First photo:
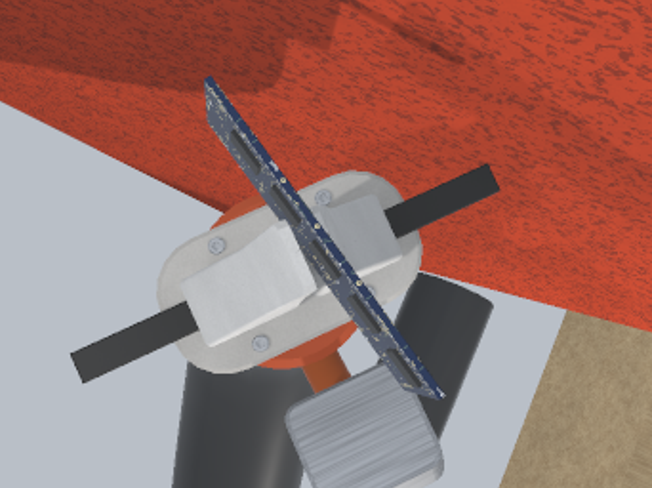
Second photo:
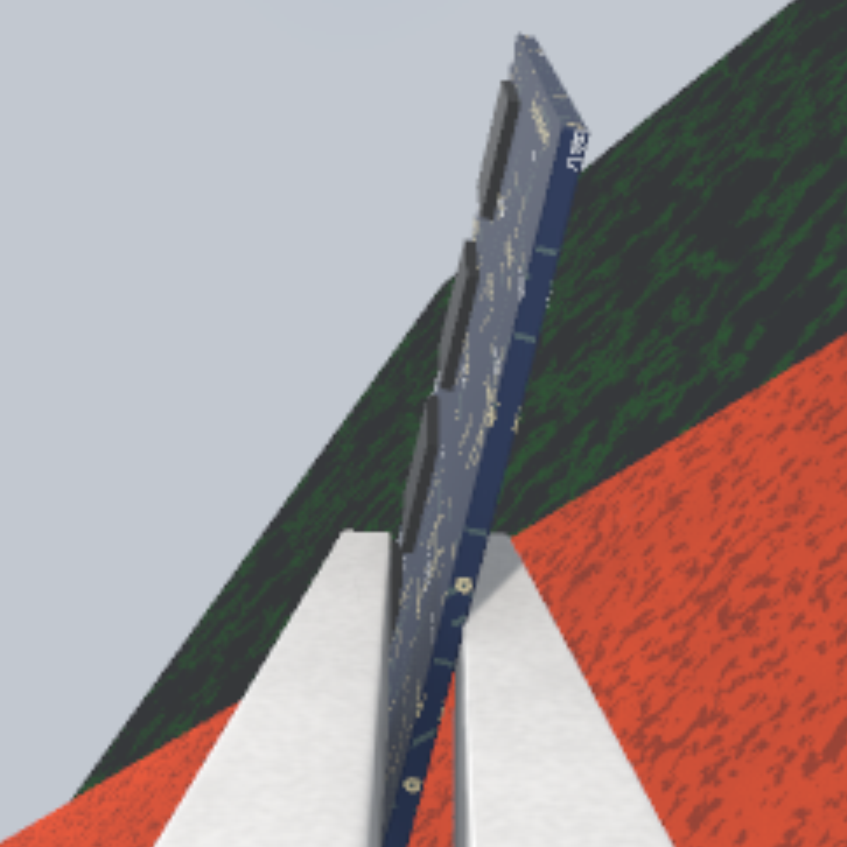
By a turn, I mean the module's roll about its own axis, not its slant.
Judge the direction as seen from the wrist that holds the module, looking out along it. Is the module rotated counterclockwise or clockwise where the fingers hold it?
Clockwise

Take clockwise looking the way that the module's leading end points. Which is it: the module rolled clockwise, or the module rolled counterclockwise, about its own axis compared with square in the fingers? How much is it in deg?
Clockwise, 12 degrees

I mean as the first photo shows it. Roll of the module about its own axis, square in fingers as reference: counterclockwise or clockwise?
Counterclockwise
